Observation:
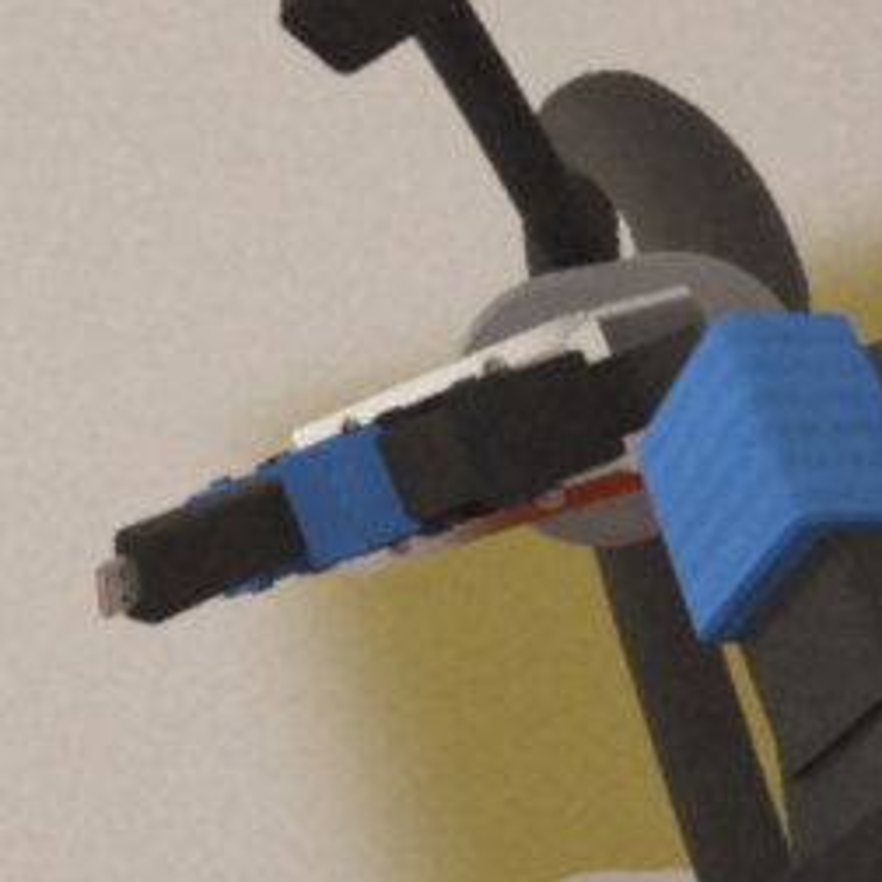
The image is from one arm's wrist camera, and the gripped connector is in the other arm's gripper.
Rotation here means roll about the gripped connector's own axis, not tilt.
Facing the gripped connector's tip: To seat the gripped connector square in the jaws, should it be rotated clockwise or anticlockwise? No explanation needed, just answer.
anticlockwise

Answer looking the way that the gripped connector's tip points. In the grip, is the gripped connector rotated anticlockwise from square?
yes

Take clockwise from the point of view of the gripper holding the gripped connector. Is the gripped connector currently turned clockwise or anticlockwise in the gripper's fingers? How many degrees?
23° anticlockwise
